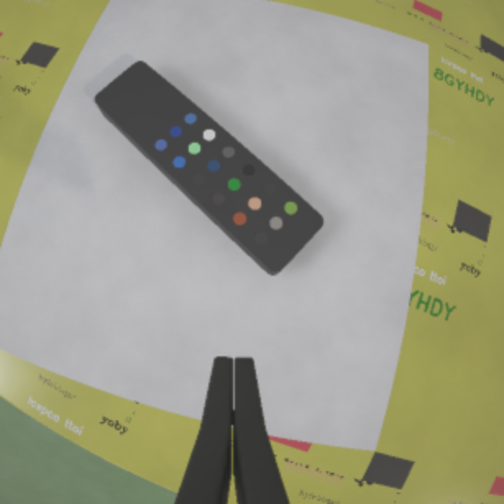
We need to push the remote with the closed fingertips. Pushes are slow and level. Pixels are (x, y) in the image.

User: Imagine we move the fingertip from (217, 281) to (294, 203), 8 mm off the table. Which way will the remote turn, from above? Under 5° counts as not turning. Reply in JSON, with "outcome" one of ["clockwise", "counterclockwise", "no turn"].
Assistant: {"outcome": "counterclockwise"}
